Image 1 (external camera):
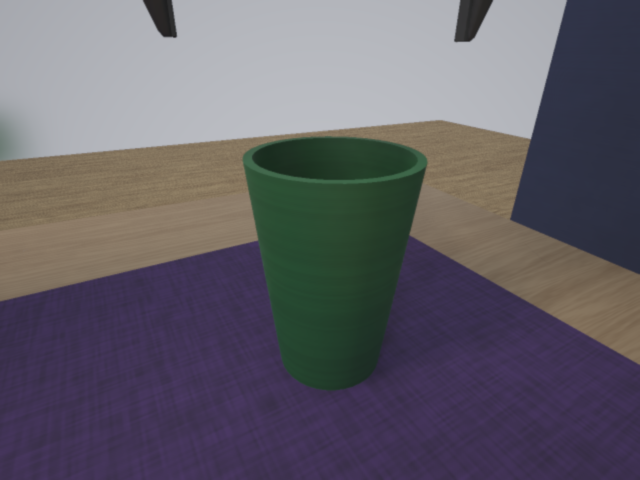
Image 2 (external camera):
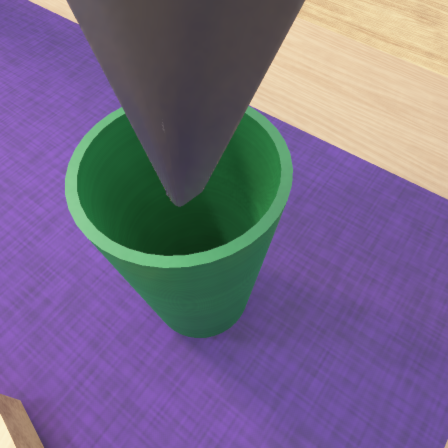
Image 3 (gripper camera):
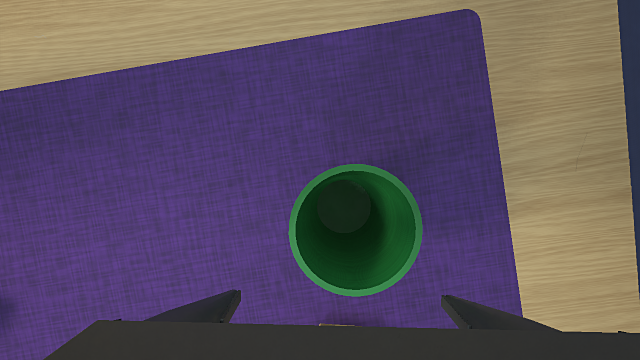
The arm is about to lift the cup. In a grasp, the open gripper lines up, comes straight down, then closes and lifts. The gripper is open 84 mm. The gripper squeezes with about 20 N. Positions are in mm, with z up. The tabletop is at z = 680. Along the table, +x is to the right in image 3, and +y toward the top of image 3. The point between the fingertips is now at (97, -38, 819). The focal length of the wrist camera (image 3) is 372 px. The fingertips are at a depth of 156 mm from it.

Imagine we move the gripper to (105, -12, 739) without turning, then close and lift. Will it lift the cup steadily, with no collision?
Yes.

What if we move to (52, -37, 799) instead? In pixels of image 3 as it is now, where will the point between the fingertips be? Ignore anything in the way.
(242, 278)

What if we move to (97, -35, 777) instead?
(336, 262)
